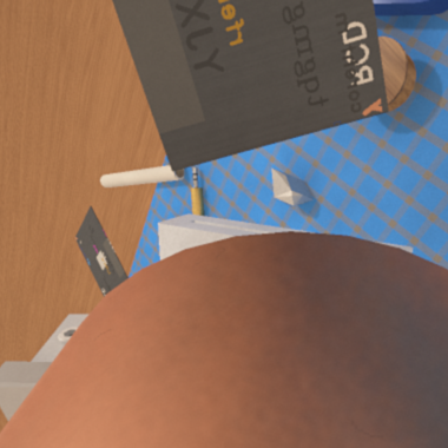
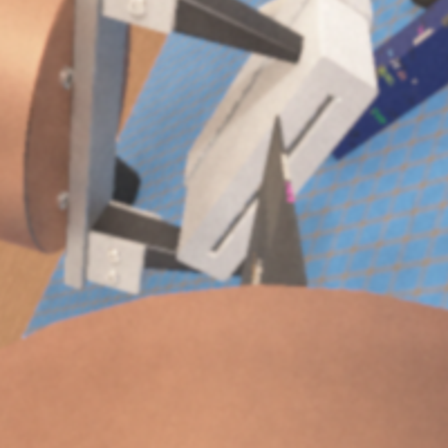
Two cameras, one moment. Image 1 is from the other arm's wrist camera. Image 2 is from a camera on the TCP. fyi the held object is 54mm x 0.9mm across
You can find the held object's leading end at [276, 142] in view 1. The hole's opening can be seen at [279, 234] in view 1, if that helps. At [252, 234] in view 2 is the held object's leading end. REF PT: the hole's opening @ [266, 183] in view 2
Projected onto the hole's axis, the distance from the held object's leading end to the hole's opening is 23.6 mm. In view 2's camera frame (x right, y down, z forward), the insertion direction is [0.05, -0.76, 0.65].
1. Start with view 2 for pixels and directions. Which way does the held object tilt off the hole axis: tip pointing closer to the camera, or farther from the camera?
farther
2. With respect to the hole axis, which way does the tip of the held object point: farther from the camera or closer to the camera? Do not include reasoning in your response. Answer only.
farther
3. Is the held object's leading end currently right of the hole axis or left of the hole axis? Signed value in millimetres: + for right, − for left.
-2.9
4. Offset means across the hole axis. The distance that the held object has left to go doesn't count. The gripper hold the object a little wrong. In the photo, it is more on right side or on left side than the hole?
Left side
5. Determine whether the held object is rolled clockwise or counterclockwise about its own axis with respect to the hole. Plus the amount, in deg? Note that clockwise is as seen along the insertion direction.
counterclockwise, 21 degrees
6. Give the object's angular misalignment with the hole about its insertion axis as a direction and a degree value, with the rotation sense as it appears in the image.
anticlockwise 21 deg
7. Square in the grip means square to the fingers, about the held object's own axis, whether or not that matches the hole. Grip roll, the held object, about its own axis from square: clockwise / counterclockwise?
clockwise
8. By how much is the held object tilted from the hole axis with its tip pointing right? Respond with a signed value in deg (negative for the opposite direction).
-2
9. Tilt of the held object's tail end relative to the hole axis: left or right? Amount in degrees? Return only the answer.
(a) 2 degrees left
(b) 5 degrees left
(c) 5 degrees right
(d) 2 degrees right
d
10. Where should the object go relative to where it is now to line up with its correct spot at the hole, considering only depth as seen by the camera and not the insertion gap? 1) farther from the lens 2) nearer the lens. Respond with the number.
1
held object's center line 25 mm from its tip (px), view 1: [248, 25]
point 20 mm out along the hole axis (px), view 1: [283, 157]
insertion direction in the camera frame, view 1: [-0.05, 0.93, 0.36]
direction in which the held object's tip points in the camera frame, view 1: [0.25, 0.90, 0.36]
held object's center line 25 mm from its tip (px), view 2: [252, 278]
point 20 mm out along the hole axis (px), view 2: [264, 233]
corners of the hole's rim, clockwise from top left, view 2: [327, 99], [332, 103], [216, 253], [212, 250]
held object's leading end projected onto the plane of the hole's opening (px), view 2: [255, 175]
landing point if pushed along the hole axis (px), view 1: [272, 237]
